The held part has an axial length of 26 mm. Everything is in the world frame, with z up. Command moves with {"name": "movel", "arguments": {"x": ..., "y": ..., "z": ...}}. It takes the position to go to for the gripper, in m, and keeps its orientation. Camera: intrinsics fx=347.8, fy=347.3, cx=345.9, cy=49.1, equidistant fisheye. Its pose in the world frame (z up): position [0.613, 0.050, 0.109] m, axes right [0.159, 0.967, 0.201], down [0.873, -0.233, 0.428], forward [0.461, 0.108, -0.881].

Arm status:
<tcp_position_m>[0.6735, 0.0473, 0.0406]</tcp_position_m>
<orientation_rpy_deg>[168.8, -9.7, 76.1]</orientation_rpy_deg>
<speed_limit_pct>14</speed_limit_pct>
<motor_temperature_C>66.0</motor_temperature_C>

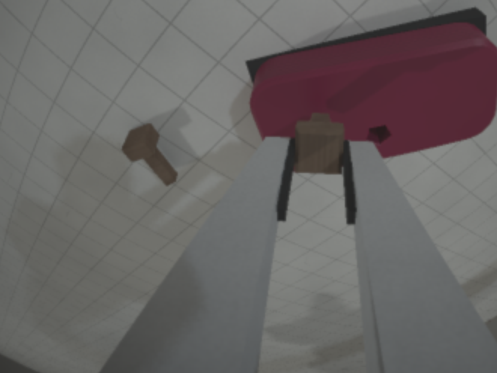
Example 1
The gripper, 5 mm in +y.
{"name": "movel", "arguments": {"x": 0.6735, "y": 0.0523, "z": 0.0406}}
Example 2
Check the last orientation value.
[168.8, -9.7, 76.1]
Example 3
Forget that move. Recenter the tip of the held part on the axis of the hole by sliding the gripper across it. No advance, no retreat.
{"name": "movel", "arguments": {"x": 0.6878, "y": 0.0652, "z": 0.0425}}
